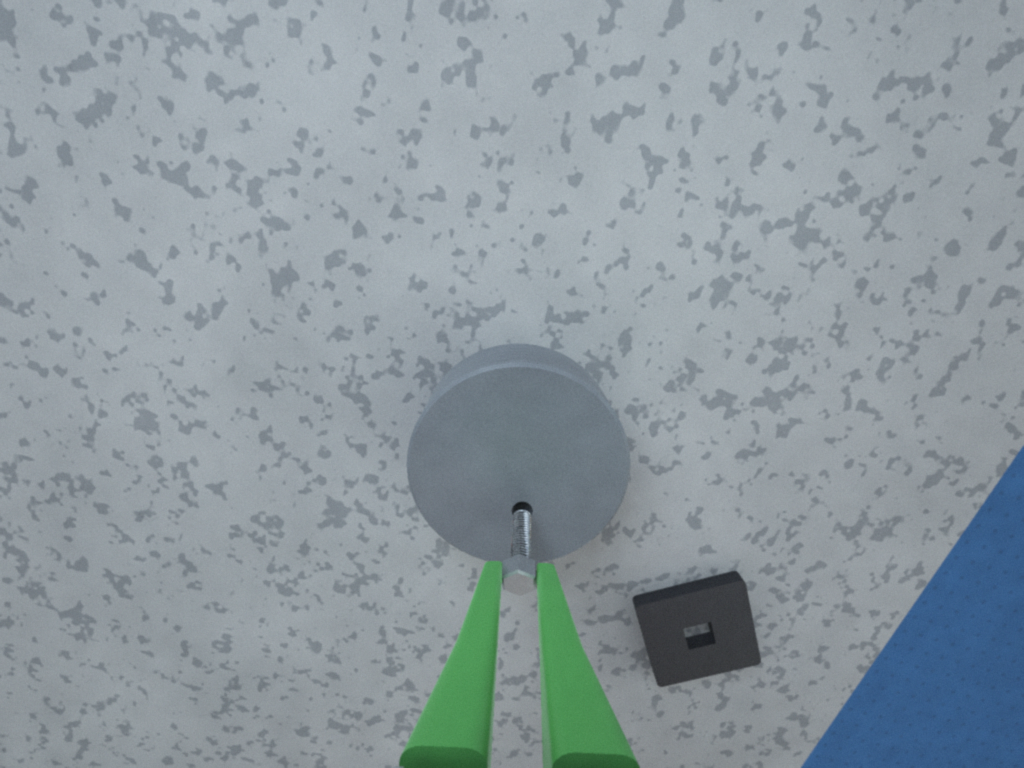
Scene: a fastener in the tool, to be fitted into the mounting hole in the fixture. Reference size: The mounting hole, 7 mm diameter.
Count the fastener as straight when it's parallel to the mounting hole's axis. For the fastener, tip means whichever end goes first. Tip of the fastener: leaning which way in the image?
Right
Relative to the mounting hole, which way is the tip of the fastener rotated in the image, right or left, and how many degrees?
Right, 3 degrees
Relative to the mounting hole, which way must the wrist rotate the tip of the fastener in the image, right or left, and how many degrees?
Left, 3 degrees
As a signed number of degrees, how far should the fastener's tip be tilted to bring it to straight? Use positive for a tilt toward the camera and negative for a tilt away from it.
-12°
